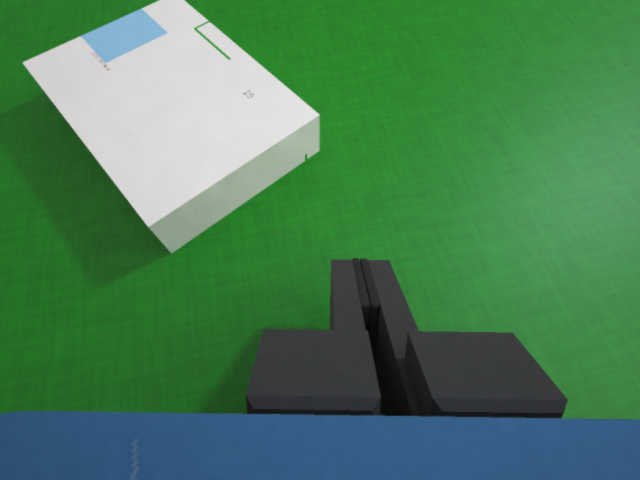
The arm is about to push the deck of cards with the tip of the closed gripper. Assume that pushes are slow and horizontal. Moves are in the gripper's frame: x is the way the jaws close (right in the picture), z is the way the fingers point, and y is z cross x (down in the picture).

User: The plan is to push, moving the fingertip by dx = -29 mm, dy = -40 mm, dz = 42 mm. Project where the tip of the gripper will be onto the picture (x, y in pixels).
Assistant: (267, 130)

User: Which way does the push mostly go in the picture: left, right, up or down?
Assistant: up

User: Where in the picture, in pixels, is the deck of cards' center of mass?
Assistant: (173, 107)

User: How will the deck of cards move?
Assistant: It slides, and turns counterclockwise by about 15° (seen from above).
